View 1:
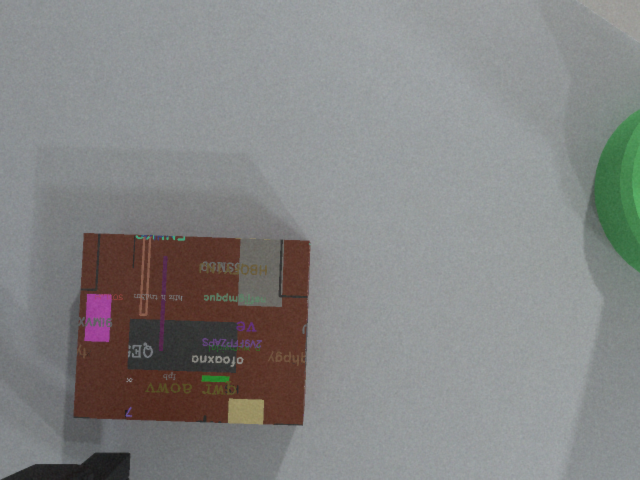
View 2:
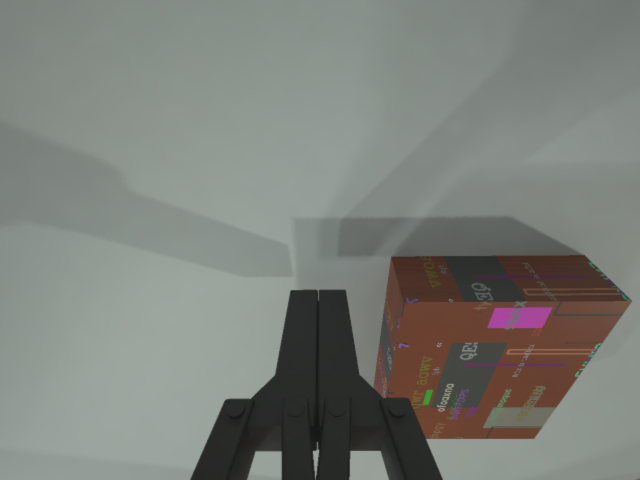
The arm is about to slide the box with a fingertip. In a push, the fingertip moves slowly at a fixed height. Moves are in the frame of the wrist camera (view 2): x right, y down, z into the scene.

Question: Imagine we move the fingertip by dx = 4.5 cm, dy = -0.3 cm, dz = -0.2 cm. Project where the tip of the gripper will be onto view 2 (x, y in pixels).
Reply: (443, 296)

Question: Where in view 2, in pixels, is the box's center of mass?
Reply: (470, 357)

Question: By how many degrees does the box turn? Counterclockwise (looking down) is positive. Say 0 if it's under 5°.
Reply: -20
